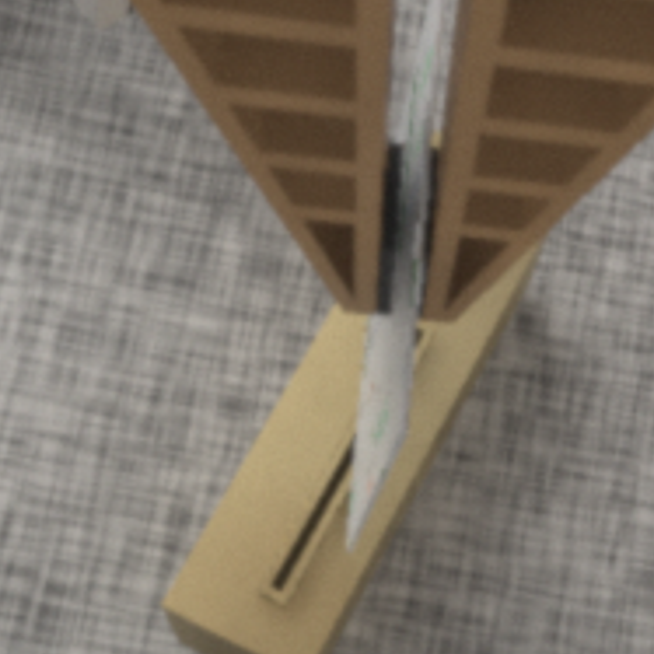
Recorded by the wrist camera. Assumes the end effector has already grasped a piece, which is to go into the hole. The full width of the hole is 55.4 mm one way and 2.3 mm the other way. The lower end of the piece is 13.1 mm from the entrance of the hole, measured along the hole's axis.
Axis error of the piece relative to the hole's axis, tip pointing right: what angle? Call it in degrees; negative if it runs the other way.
-2
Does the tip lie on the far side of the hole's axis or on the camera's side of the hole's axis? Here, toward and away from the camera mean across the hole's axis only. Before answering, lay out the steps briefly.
Tip at (362, 395), hole at (349, 455)
Gap along the axis ≈ 13.1 mm
Pushed straight in, it lands at (358, 421)
Its miss has a component of 34.7 px away from the camera
Scale that way ≈ 5.33 px/mm
Offset = 34.7 / 5.33 = 6.5 mm
Answer: Far side
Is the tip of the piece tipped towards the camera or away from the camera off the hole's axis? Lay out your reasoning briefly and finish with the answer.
If it were straight, the piece would be seen about 21° from end-on
It's seen about 16° from end-on
Its top leans 21 - 16 = 5° towards the camera, so its tip points away from the camera
Answer: Away
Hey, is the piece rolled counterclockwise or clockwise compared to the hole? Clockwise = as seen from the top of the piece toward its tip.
Counterclockwise
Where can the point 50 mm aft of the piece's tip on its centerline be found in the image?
(391, 297)
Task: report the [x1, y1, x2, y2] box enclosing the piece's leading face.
[346, 251, 377, 544]
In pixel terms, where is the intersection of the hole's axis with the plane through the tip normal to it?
(353, 431)
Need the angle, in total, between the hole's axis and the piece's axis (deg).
6°
